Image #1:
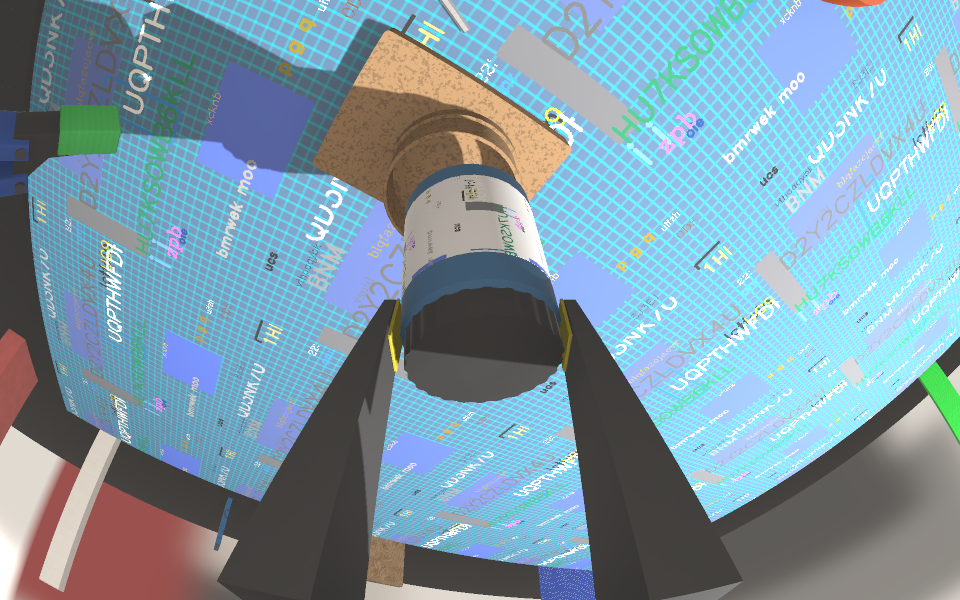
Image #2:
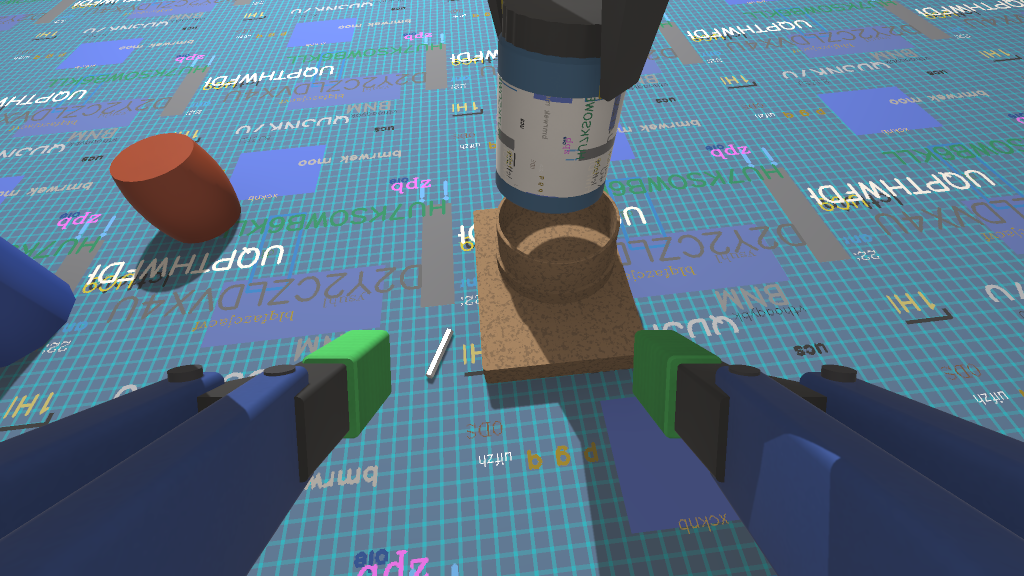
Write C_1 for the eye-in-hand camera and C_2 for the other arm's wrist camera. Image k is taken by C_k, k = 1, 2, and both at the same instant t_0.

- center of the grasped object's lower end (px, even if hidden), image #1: [467, 214]
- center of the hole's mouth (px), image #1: [451, 197]
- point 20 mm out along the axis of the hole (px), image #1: [450, 215]
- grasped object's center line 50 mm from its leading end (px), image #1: [476, 287]
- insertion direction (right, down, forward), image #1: [-0.03, -0.64, 0.77]
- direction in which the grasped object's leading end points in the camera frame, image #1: [-0.09, -0.75, 0.65]
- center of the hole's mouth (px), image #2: [557, 215]
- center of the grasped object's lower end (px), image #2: [549, 184]
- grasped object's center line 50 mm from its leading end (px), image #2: [559, 96]
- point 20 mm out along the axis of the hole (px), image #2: [558, 190]
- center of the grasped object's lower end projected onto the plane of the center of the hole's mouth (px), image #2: [548, 208]
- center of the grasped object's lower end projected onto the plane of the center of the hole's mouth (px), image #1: [467, 197]
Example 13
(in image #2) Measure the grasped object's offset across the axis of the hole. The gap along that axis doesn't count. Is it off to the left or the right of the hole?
left
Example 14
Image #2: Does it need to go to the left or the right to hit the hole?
right
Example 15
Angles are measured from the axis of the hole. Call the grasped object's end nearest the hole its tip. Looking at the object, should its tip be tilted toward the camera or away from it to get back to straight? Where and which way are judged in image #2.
away
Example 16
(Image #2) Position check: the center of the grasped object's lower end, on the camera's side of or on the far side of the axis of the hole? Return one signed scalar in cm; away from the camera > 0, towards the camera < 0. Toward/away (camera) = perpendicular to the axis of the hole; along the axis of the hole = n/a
+0.61
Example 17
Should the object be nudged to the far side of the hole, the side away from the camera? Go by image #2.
No
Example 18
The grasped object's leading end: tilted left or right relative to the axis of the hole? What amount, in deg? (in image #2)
left, 4 degrees
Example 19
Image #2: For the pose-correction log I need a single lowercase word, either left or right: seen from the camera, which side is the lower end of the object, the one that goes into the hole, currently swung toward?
left
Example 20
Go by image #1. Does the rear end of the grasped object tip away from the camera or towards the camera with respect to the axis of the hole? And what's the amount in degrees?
away, 9 degrees
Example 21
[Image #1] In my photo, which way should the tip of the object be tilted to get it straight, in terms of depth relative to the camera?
Away from the camera
